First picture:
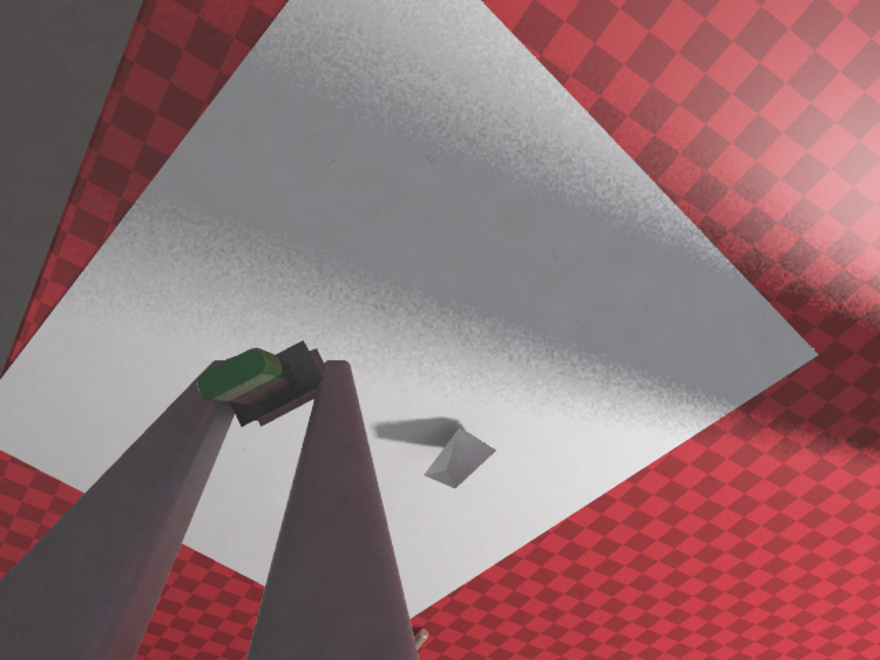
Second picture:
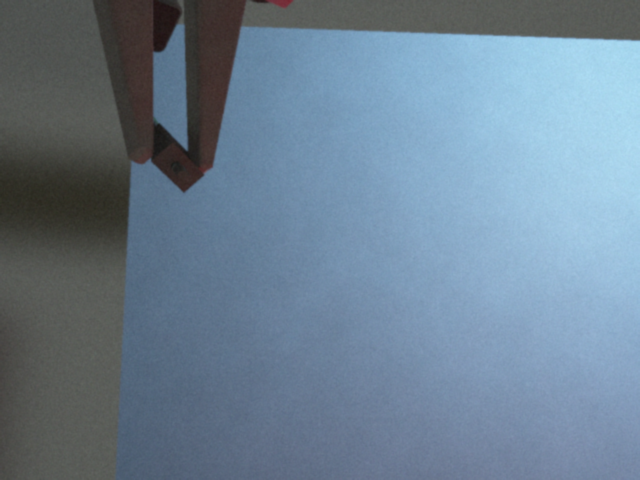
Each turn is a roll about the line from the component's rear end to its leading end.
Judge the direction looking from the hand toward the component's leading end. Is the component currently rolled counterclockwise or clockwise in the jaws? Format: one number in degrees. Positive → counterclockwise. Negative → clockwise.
+27.9
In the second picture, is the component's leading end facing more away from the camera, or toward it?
toward
